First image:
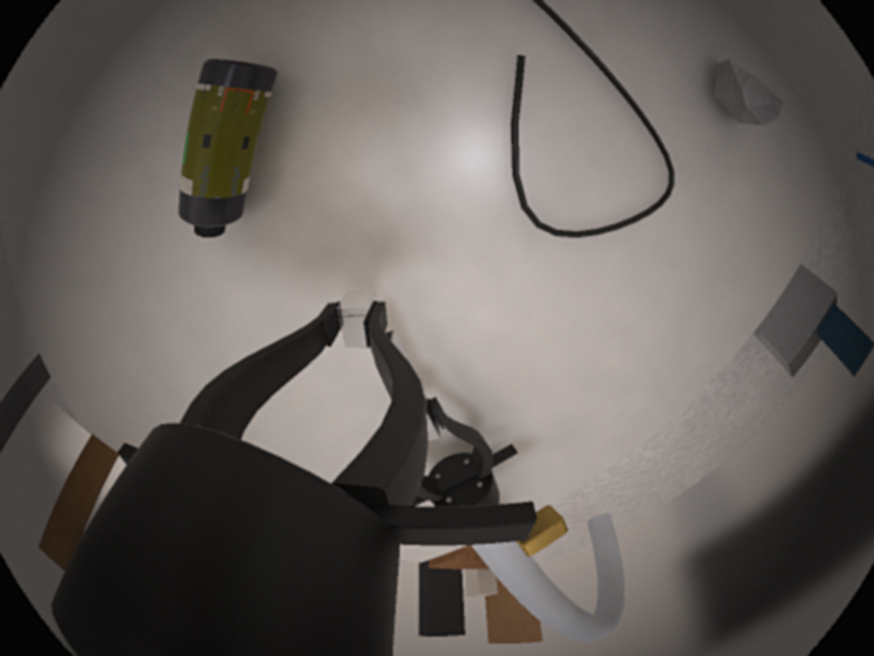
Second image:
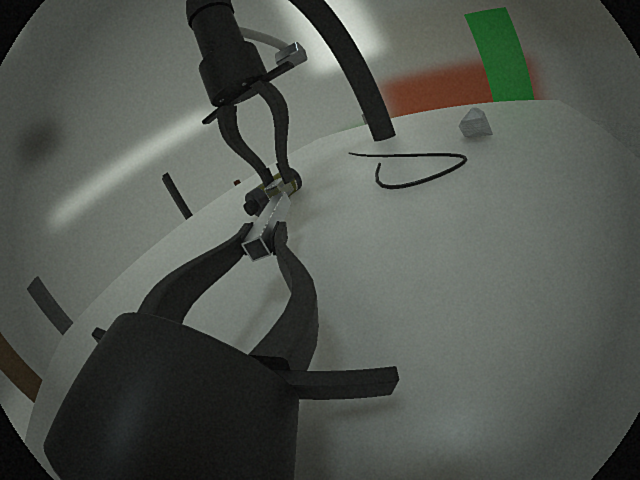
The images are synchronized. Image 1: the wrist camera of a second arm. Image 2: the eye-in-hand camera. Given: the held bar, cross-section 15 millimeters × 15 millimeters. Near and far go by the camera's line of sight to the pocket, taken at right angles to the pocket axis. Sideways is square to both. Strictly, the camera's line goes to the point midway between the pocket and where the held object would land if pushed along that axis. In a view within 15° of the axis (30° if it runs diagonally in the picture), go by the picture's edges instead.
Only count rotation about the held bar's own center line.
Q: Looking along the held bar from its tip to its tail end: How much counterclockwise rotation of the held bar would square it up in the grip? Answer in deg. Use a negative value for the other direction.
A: +21.1
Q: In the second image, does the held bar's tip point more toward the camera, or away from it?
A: away
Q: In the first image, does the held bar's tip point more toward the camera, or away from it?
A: toward
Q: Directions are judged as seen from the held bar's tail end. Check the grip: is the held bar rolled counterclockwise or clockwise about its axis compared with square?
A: counterclockwise
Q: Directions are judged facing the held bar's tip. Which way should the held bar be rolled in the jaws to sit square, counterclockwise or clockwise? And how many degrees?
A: 21.1 deg counterclockwise
